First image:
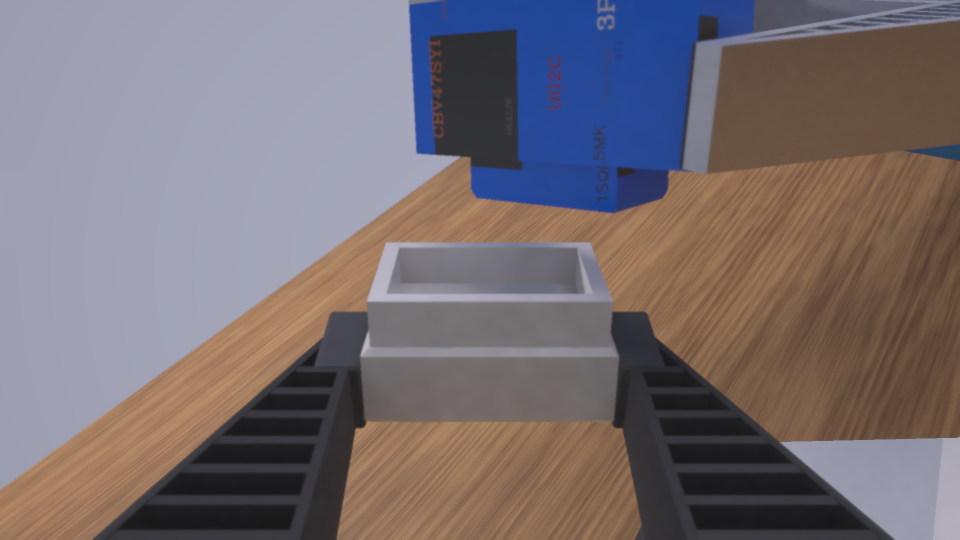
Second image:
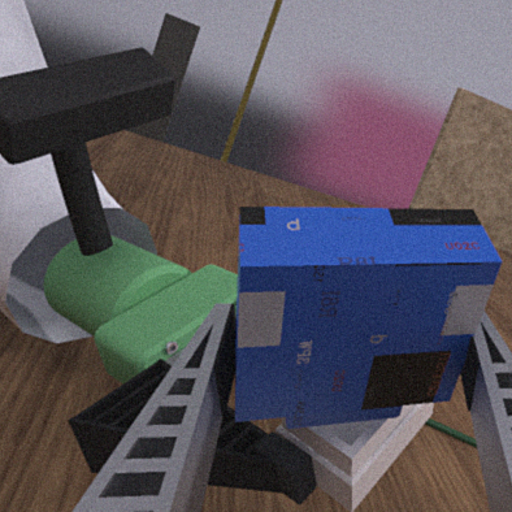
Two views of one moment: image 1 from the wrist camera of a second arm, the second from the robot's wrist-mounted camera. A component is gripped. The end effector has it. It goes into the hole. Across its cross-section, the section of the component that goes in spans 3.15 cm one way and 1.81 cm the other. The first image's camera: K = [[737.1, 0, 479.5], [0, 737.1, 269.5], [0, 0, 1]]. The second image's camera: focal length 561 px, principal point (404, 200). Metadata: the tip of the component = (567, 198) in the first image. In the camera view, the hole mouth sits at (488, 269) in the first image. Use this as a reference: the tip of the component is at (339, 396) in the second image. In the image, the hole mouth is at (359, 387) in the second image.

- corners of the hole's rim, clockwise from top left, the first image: (399, 247), (577, 247), (593, 294), (386, 294)
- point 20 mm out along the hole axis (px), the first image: (489, 164)
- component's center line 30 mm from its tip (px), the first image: (567, 28)
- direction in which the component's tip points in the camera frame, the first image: [0.03, 0.97, 0.26]
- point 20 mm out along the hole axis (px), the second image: (360, 342)
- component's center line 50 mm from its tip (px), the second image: (365, 267)
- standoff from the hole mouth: 12.6 mm
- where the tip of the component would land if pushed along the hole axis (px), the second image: (339, 425)
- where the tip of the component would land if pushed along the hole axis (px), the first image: (564, 260)
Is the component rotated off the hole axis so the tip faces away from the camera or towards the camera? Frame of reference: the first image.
towards
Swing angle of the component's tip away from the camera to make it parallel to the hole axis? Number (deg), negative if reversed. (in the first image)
7.8
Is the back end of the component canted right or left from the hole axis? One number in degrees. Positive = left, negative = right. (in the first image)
2.2
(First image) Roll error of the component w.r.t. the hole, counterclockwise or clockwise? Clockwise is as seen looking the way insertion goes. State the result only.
clockwise
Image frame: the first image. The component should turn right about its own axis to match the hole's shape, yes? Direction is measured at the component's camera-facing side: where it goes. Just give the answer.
yes
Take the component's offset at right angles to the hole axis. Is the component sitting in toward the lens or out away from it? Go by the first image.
out
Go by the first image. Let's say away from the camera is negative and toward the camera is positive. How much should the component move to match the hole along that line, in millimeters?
+5.0 mm
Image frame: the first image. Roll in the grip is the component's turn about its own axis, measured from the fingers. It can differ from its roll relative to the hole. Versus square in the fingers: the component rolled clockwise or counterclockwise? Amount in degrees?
counterclockwise, 9.6°
